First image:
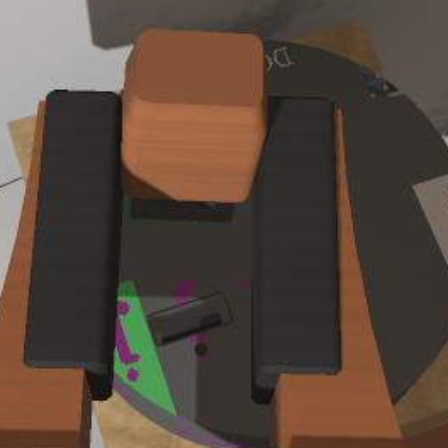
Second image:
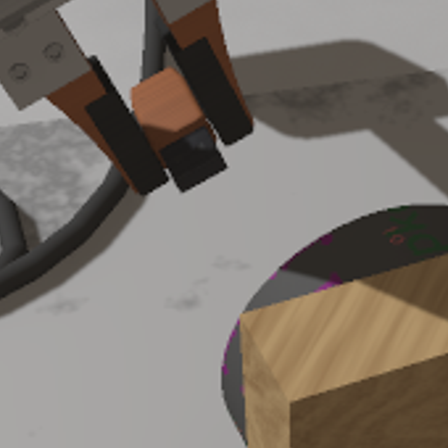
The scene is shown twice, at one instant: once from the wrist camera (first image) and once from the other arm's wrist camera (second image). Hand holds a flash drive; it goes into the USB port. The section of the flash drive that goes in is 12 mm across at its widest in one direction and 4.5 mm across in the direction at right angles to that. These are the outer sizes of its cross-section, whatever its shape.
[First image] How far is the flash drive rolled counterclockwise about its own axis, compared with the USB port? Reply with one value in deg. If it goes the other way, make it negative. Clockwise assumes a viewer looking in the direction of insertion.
-20
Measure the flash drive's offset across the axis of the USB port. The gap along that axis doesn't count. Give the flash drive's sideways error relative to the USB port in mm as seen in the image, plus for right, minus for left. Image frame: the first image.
-2 mm
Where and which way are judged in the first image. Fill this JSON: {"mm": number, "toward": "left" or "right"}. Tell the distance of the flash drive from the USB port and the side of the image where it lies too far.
{"mm": 2, "toward": "left"}
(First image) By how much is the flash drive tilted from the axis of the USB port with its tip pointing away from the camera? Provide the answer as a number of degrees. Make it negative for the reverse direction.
-1
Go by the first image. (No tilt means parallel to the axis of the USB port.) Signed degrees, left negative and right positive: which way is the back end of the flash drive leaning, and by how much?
+2°
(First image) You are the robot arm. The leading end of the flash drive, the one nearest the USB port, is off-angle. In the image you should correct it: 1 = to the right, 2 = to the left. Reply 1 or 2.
1
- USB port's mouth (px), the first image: [190, 318]
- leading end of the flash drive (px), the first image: [181, 203]
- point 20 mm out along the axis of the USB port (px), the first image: [192, 282]
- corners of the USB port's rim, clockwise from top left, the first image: [148, 316], [221, 292], [232, 320], [157, 345]
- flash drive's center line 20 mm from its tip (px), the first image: [190, 132]
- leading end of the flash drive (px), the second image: [201, 174]
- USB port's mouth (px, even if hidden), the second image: [300, 322]
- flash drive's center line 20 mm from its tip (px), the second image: [174, 123]
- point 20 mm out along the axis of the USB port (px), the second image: [262, 260]
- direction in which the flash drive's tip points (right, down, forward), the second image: [0.38, 0.70, -0.61]
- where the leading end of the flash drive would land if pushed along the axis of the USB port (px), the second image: [291, 326]
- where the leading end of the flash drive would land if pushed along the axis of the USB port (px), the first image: [178, 319]
